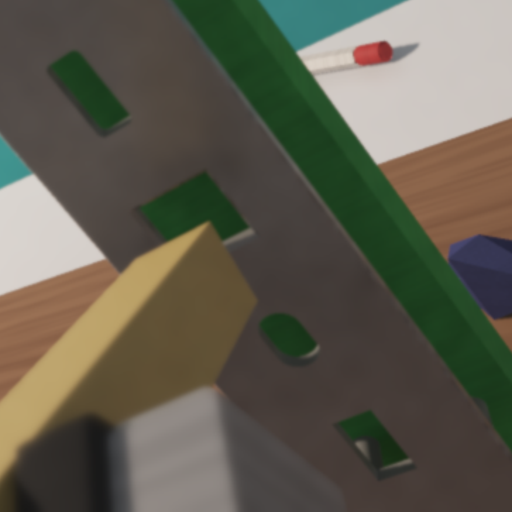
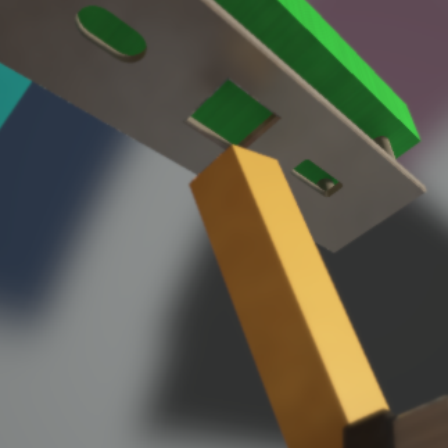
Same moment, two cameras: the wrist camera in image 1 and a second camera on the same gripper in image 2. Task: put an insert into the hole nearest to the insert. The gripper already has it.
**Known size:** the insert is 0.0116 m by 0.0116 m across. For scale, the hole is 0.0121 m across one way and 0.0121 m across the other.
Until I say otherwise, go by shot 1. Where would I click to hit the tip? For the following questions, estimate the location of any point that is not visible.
(196, 277)
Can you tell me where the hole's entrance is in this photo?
(194, 223)
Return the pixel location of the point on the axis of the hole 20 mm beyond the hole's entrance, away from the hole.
(187, 314)
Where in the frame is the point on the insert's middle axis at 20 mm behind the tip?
(152, 338)
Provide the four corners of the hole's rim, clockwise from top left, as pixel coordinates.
(134, 212), (205, 173), (254, 235), (183, 270)
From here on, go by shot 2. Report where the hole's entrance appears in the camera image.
(232, 119)
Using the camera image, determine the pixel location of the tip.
(232, 169)
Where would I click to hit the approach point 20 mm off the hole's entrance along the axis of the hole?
(238, 194)
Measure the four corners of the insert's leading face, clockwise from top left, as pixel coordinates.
(192, 180), (231, 144), (271, 158), (234, 190)
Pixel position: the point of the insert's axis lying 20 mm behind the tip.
(272, 265)
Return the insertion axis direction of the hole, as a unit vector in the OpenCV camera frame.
[-0.18, -0.79, 0.58]
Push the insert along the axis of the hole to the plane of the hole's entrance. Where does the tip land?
(229, 122)
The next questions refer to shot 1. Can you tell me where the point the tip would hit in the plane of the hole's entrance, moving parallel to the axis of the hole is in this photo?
(199, 221)
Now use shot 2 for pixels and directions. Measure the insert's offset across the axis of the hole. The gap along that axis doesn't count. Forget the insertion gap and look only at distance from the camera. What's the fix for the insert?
Move it toward the camera.
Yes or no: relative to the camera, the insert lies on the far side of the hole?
Yes
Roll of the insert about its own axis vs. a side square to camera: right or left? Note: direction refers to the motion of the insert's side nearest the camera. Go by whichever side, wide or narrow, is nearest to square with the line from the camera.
left
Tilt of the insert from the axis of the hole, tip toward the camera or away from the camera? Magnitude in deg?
14 degrees toward
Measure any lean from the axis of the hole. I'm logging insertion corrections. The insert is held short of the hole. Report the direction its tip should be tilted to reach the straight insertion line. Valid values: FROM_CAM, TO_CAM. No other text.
FROM_CAM
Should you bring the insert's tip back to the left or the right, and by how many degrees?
The right, 15°
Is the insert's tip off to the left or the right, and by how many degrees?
The left, 15°
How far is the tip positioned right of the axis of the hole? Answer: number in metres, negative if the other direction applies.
-0.001
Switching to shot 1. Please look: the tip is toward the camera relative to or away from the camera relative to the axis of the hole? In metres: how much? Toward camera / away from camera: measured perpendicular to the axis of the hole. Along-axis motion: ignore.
0.001 m toward
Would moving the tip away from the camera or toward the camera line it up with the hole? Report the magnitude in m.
0.001 m away
